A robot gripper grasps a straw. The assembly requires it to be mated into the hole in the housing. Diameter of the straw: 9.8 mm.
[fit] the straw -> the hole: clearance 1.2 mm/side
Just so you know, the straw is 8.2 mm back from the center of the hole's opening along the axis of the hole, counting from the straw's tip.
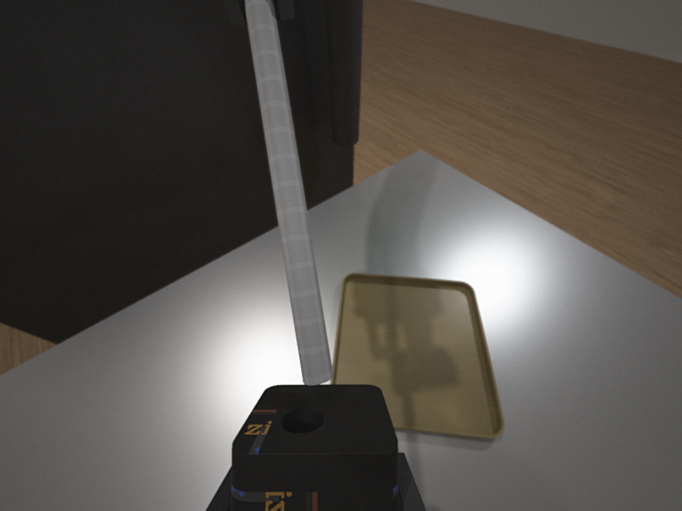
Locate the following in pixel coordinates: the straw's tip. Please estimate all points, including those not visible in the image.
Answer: (318, 378)
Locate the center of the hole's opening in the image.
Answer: (302, 419)
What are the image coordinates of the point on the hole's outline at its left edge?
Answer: (280, 421)
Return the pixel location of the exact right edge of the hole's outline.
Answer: (324, 418)
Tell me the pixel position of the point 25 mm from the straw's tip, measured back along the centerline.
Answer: (305, 299)
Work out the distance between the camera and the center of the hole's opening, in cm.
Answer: 9.0 cm
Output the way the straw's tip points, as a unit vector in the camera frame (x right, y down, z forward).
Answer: [0.16, 0.99, -0.05]
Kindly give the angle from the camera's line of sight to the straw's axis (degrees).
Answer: 70
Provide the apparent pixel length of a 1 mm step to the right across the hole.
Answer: 3.6
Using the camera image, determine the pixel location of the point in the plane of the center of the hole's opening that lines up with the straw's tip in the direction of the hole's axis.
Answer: (318, 404)
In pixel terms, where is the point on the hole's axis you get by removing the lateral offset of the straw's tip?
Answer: (302, 390)
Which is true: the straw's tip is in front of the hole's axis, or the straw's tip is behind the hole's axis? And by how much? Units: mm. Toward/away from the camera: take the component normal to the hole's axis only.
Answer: 7.8 mm behind
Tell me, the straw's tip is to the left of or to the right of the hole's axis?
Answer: right
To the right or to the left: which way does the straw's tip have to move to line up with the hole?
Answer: left
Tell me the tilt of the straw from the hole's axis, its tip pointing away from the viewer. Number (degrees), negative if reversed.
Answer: -2
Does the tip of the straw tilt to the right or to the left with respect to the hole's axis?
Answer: right
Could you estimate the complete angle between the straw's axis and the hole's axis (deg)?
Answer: 9
